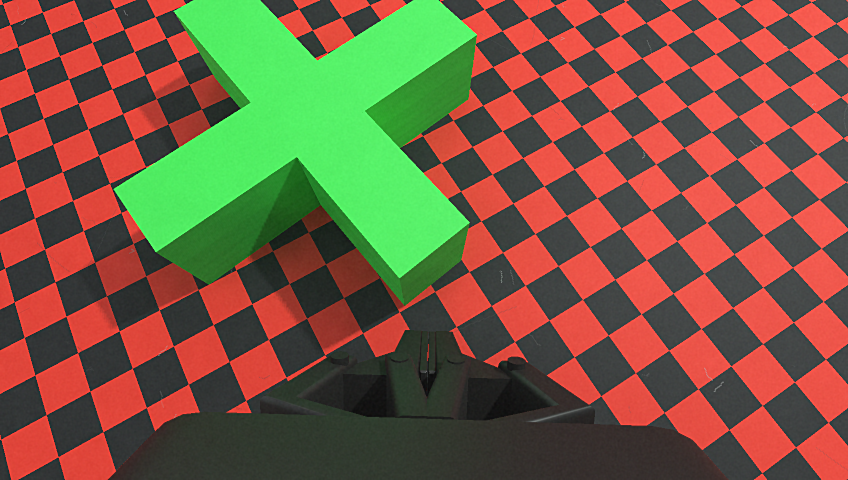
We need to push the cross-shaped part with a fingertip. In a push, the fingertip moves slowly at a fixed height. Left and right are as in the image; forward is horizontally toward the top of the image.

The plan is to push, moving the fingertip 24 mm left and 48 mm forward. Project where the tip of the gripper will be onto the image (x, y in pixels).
[359, 219]

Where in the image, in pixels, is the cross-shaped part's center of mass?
[319, 137]

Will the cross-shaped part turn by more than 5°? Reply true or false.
false

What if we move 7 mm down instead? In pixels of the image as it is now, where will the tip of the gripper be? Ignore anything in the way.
[427, 365]

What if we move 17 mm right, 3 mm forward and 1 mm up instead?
[481, 354]

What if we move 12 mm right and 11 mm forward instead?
[466, 328]

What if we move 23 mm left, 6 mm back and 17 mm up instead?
[344, 381]
